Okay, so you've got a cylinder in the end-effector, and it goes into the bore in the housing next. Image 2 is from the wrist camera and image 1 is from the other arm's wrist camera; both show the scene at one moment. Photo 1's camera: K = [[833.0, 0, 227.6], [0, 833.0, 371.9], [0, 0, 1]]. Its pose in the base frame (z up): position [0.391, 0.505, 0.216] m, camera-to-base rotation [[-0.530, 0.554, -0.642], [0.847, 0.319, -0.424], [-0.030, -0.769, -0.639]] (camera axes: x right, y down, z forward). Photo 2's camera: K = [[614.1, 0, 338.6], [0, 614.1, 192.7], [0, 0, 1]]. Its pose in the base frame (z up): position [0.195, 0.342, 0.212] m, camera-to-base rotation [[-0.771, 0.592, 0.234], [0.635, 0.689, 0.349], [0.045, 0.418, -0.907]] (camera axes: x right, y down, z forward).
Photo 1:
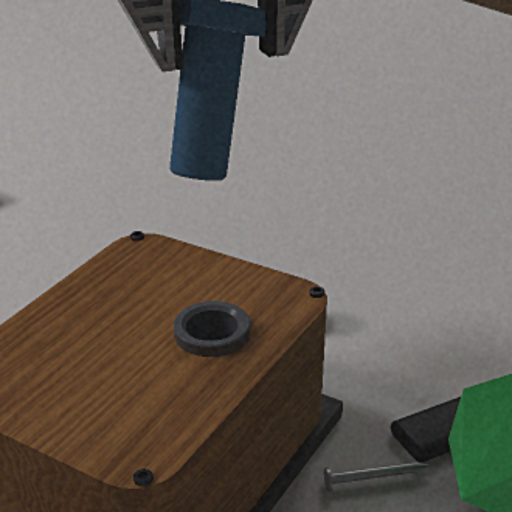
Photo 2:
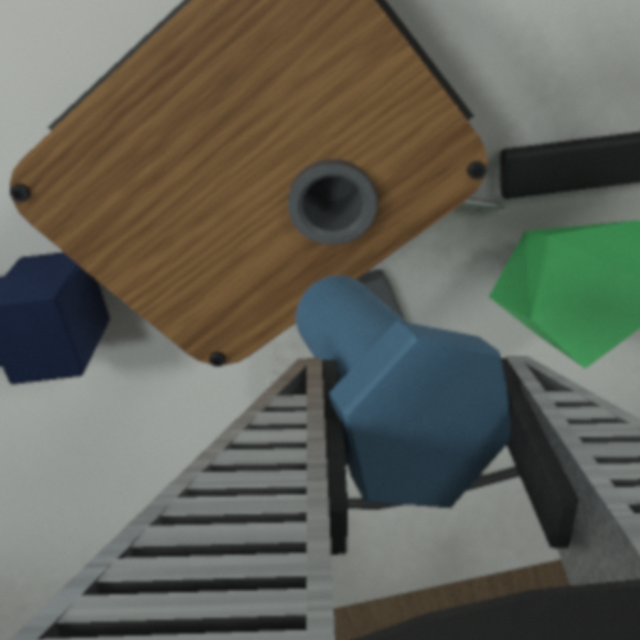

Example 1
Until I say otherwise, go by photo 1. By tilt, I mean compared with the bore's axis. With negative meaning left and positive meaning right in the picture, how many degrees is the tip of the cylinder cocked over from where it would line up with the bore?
-10°

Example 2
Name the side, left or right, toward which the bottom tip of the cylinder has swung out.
left

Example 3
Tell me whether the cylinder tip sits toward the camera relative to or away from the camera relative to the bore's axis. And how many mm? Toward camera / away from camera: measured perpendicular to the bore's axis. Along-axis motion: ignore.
away, 0.4 mm

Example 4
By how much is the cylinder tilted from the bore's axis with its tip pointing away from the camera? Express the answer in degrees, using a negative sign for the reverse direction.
-19

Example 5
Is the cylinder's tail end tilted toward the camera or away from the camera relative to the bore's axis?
away

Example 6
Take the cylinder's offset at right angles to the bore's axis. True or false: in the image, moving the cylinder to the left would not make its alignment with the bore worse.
False

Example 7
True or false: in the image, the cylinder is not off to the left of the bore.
False
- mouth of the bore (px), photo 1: (211, 322)
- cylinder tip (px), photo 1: (197, 176)
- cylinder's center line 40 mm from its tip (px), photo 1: (218, 3)
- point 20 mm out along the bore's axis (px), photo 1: (208, 262)
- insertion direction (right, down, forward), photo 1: [0.03, 0.77, 0.64]
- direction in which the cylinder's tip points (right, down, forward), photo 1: [-0.14, 0.93, 0.35]
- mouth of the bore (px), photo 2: (332, 206)
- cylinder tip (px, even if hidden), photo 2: (334, 313)
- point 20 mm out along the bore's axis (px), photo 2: (336, 246)
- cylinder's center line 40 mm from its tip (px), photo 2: (434, 426)
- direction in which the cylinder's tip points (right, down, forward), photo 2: [-0.30, -0.15, 0.94]
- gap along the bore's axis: 45.1 mm
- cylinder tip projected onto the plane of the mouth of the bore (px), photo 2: (327, 203)
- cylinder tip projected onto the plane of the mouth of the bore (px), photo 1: (206, 321)
